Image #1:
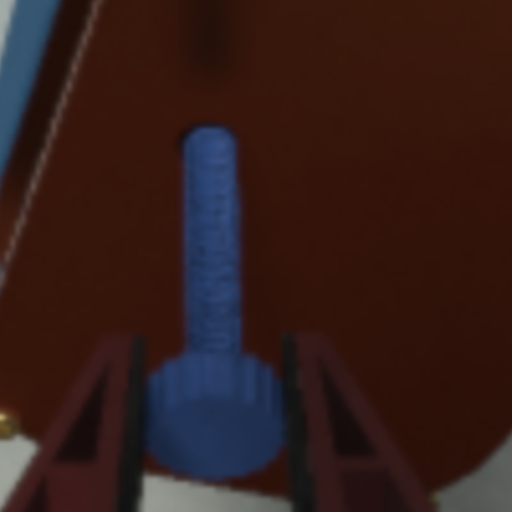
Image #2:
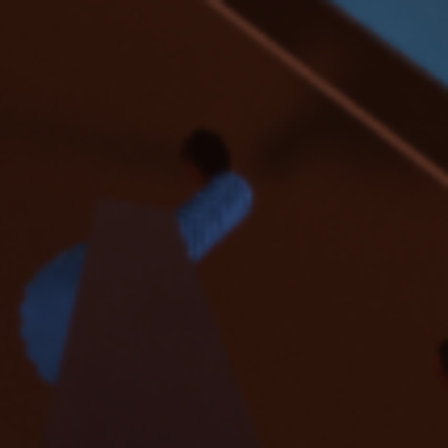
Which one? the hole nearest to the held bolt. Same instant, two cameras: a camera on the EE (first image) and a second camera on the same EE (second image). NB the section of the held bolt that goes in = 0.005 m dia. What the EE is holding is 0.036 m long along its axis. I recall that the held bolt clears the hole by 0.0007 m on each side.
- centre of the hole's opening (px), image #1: (207, 145)
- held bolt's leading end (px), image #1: (210, 144)
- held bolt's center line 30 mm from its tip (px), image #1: (213, 382)
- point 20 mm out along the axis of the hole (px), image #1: (209, 290)
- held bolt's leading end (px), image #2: (231, 195)
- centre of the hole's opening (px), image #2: (205, 156)
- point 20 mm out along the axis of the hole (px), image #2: (130, 216)
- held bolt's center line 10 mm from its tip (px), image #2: (195, 227)
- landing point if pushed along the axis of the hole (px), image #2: (251, 177)
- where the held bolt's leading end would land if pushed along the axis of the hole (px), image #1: (209, 102)
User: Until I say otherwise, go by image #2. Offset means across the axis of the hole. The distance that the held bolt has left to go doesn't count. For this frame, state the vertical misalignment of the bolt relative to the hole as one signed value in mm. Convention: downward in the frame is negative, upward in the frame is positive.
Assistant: -1.4 mm
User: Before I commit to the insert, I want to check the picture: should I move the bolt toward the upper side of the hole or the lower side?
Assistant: Move it toward the upper side in the picture.
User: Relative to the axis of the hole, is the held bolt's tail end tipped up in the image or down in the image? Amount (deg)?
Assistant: 0.0°
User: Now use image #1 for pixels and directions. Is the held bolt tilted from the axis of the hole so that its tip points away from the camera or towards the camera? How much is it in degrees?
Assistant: 0.0°
